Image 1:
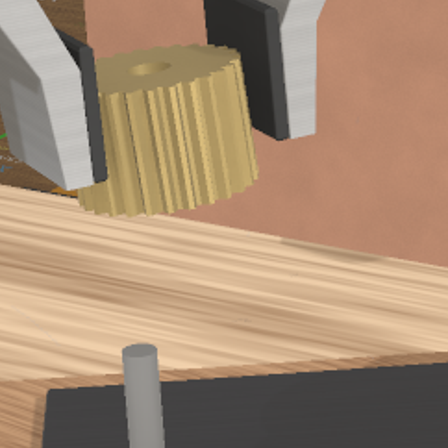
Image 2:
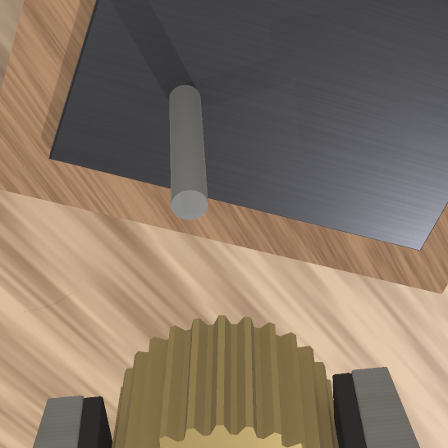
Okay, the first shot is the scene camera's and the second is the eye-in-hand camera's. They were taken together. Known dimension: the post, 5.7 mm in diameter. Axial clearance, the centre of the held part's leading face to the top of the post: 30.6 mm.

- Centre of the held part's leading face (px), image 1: (169, 187)
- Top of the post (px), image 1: (139, 350)
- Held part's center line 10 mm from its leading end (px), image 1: (158, 126)
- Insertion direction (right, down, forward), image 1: [0.02, 0.92, 0.38]
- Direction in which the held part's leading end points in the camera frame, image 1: [0.12, 0.94, 0.33]
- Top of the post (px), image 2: (189, 205)
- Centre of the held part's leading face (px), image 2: (226, 399)
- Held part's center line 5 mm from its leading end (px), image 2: (226, 426)
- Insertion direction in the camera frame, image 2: [-0.08, -0.55, 0.83]
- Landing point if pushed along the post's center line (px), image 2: (215, 253)
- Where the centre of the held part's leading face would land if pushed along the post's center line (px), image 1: (182, 367)

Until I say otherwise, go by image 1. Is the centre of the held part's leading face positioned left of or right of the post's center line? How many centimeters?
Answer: 0.67 cm right

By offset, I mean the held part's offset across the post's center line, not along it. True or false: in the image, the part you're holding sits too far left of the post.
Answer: False

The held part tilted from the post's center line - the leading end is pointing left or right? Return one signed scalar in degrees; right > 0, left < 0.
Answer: 5

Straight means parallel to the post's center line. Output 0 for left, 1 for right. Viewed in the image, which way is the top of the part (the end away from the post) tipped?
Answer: 0

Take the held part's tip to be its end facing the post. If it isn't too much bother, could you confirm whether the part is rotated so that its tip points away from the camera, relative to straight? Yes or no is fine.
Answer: No

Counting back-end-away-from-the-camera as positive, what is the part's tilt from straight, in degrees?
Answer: 4 degrees

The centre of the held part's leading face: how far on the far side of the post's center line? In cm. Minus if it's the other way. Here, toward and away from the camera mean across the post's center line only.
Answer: -0.83

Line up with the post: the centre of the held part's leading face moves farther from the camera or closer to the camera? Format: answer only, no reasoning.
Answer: Farther

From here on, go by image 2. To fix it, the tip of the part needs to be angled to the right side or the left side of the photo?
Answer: It needs to be angled to the left side.

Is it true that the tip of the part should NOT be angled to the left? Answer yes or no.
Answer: no

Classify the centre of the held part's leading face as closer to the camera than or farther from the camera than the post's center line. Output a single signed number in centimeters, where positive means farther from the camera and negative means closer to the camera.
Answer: 1.00
